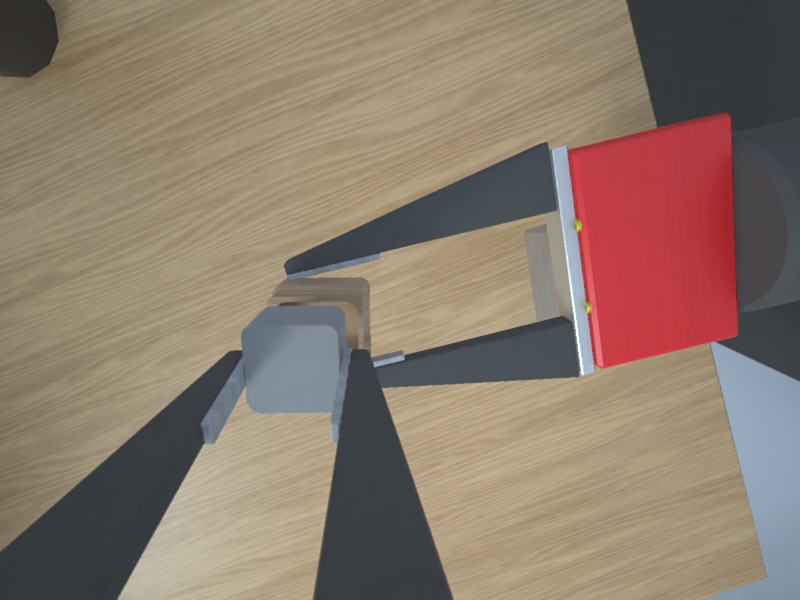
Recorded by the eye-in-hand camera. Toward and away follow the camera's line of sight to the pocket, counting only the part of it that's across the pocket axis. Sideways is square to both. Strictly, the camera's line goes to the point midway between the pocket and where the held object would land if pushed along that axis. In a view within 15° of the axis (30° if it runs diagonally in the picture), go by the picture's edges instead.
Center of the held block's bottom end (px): (304, 346)
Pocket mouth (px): (316, 341)
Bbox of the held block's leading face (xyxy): [259, 305, 347, 385]
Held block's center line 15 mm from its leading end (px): (295, 363)
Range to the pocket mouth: 16.4 cm
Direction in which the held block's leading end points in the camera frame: [-0.03, -0.25, 0.97]
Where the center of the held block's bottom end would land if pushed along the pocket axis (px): (310, 335)
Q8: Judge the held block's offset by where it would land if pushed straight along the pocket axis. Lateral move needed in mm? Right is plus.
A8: 3 mm
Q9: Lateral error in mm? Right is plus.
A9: -3 mm
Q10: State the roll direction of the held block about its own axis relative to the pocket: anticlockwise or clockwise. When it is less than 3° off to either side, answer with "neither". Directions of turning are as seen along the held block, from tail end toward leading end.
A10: neither
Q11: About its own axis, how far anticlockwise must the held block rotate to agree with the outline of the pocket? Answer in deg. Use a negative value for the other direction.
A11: 0
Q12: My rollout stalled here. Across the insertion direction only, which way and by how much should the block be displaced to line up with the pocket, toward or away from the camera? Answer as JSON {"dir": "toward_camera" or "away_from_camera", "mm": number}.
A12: {"dir": "away_from_camera", "mm": 1}
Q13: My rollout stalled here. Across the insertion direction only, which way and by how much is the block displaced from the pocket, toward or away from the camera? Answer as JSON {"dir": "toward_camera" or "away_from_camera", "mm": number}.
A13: {"dir": "toward_camera", "mm": 1}
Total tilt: 0°
